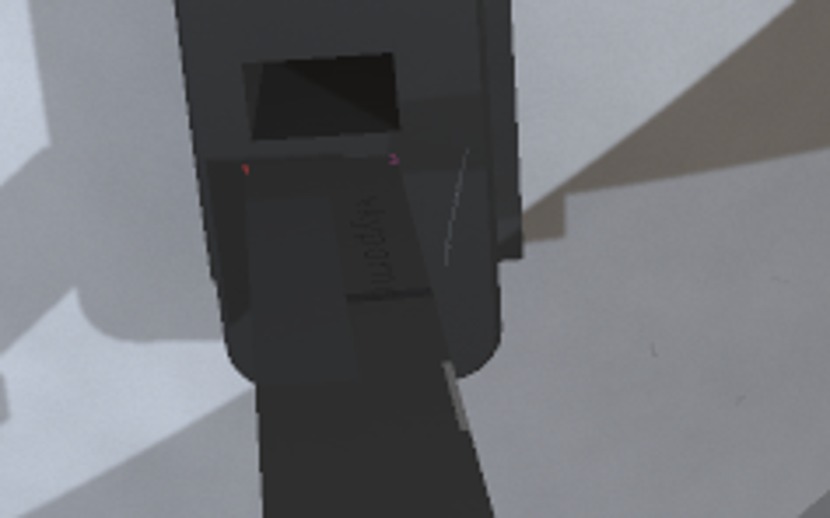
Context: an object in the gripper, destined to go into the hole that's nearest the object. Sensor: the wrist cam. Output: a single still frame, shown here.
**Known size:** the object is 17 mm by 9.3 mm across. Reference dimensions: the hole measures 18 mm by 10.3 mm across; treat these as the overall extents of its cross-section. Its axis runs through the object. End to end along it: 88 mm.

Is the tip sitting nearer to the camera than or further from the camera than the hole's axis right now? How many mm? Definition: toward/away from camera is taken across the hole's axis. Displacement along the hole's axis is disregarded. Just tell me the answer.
7.8 mm further
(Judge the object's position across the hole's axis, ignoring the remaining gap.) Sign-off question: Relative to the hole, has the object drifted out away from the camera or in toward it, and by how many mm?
Out away from the camera, 7.8 mm
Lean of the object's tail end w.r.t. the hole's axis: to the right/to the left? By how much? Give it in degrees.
5 deg right
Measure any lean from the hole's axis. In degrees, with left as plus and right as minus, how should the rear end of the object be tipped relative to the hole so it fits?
+5°
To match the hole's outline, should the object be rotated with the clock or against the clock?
against
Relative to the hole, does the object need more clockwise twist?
No.
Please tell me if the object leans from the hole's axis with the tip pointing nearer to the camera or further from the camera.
nearer
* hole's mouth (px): (321, 97)
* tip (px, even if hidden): (321, 190)
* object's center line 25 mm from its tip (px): (340, 320)
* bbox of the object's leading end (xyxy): [251, 157, 388, 222]
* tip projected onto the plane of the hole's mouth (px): (322, 155)
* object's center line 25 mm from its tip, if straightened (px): (316, 306)
